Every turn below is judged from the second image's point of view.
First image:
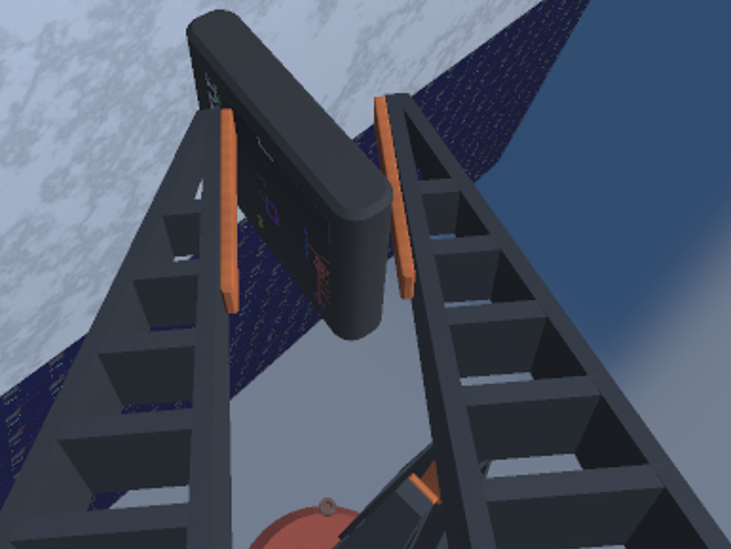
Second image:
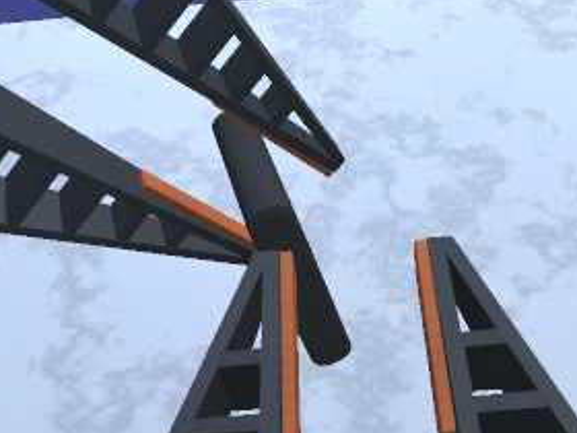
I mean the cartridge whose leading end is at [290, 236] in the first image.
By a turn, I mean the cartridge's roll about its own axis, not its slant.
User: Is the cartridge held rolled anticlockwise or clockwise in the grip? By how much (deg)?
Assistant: 30 degrees clockwise
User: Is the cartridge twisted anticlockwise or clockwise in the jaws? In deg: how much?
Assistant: 30 degrees clockwise
